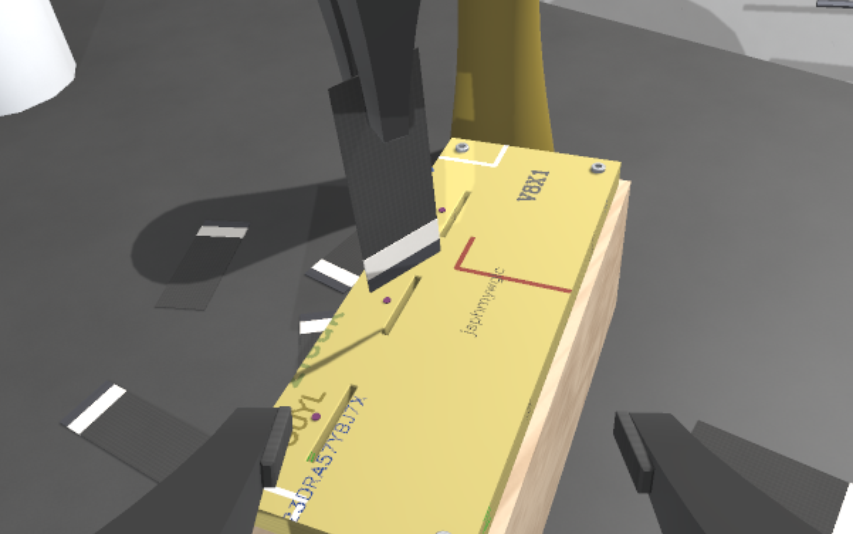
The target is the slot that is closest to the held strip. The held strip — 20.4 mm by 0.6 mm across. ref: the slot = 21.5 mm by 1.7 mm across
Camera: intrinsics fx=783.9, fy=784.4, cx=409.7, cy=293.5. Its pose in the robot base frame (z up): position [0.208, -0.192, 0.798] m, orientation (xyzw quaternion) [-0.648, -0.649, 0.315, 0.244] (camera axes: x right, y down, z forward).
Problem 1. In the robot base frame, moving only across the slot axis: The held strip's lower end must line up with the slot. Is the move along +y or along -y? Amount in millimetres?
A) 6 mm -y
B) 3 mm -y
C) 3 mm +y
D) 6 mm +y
B
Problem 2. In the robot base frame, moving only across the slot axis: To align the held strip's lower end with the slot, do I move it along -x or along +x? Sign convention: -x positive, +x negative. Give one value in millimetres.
+5
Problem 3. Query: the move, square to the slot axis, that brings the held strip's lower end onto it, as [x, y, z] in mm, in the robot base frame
[-4.9, -2.8, 0.0]
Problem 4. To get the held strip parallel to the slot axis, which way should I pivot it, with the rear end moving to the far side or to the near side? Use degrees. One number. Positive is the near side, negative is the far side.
-2.0
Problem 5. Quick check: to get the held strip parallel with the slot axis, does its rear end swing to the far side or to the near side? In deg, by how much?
2.0 degrees to the far side
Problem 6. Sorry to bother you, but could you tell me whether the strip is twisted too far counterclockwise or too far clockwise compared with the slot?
Clockwise
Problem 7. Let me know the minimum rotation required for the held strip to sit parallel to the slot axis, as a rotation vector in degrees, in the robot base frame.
[-1, -2, 0]
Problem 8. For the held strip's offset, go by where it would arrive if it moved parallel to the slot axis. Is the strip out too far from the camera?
No
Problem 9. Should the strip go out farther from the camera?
Yes
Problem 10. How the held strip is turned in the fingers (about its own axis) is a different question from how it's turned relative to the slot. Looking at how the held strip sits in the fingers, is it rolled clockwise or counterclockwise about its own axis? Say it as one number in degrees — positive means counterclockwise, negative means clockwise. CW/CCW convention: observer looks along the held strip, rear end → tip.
+13.2
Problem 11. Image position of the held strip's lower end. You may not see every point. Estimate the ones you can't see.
(405, 270)
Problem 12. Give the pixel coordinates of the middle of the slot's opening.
(401, 304)
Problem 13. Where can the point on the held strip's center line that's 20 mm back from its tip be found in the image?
(395, 203)
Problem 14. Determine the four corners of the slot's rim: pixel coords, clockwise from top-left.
(414, 275), (420, 277), (387, 334), (380, 333)
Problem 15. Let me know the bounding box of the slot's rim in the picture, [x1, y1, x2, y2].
[380, 275, 420, 334]
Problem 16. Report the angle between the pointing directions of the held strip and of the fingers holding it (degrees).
1.4
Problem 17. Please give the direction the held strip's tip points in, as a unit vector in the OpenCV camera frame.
[0.11, 0.70, 0.71]
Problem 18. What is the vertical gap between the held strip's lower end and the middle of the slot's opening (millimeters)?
15
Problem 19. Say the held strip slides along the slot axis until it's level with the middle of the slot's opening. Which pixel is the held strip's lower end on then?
(411, 317)
